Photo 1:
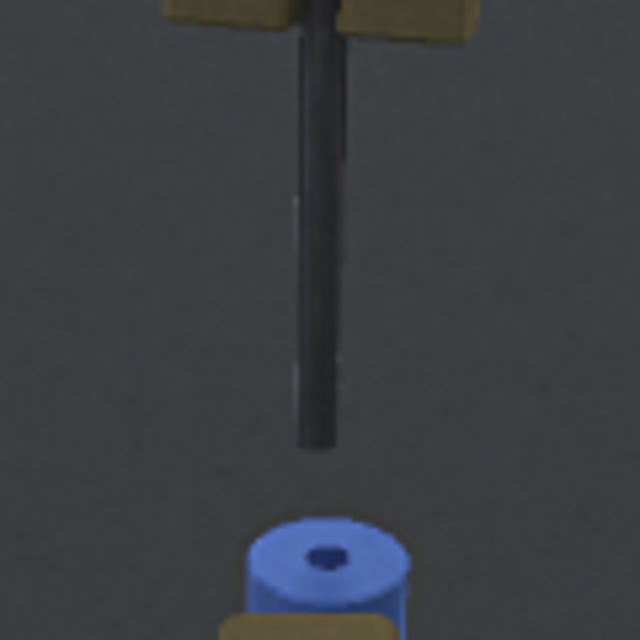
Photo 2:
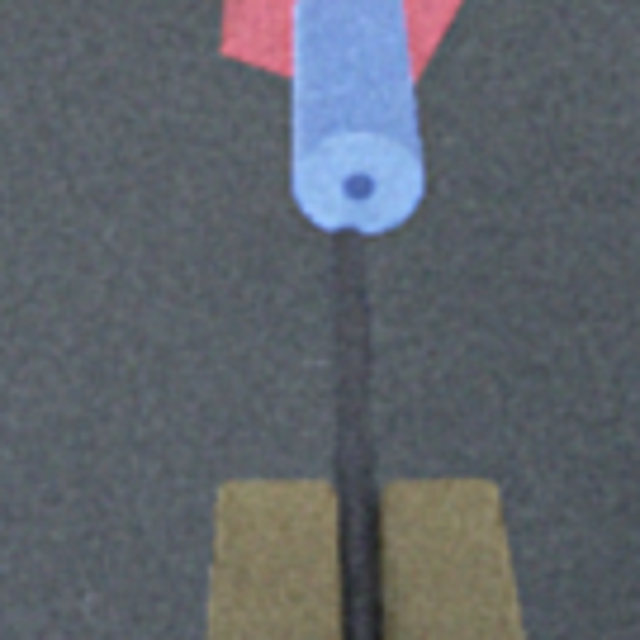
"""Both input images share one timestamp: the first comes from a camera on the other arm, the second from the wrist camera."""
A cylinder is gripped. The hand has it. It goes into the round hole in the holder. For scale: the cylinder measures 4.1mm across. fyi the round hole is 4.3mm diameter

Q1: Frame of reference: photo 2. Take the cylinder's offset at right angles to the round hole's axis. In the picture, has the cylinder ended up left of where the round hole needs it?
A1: Yes
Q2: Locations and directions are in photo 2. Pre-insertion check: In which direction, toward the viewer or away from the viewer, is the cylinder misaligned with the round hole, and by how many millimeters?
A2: Toward the viewer, 2 mm
